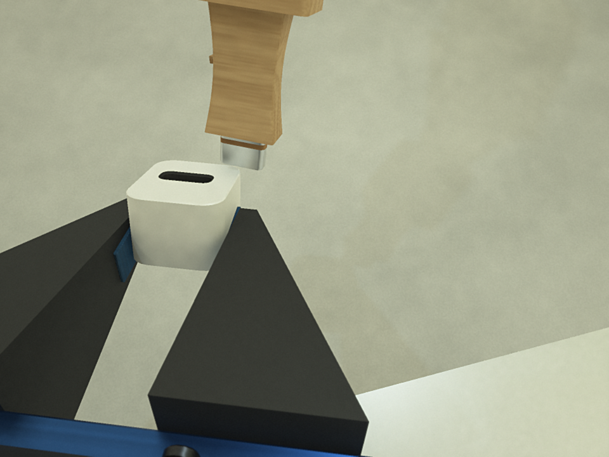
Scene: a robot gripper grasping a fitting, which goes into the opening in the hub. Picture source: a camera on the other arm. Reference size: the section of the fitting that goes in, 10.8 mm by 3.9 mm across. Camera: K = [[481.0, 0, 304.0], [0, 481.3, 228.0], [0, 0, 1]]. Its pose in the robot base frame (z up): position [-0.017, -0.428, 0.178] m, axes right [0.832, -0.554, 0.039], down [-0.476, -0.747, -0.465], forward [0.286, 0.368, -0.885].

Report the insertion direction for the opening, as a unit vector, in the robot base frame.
[-0.34, -0.46, -0.82]
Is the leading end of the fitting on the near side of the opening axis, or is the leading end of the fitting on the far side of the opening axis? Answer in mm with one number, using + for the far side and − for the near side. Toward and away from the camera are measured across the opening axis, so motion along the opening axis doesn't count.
3.8
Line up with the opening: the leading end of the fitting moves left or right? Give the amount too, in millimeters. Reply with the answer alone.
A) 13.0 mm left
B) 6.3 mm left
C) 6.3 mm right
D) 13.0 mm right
A
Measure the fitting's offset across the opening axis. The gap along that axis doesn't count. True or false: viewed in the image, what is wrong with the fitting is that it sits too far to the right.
True
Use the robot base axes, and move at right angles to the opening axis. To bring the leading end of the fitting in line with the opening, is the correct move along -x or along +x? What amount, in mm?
12.6 mm -x
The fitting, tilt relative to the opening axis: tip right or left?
left
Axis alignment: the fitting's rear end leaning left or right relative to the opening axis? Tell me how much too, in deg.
2.8° right
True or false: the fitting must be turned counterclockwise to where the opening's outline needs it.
True
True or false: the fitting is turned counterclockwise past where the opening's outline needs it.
False
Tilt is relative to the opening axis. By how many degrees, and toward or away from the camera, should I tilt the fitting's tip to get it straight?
3.2 degrees, toward the camera.
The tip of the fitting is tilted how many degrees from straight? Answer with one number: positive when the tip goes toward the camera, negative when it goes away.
-3.2°
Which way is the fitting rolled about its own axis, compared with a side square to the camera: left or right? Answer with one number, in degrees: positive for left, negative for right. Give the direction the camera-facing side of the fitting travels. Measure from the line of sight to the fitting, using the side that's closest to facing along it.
16.7
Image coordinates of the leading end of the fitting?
(242, 164)
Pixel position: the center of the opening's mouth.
(186, 176)
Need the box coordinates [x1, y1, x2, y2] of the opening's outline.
[158, 171, 213, 183]
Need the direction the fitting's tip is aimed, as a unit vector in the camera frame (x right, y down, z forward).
[-0.12, 0.86, 0.50]
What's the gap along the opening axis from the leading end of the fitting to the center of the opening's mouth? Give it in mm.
1.8 mm
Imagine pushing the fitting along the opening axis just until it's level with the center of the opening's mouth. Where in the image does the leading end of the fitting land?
(242, 171)
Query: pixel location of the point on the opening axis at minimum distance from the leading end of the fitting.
(186, 169)
